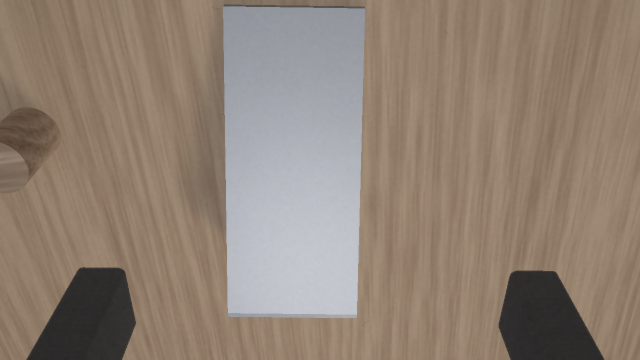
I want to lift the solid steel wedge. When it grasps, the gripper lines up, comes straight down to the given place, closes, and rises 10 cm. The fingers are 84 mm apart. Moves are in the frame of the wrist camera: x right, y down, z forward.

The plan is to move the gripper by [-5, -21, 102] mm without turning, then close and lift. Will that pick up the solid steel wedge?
Yes

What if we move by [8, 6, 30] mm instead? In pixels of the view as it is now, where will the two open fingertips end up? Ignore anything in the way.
[194, 295] and [495, 297]
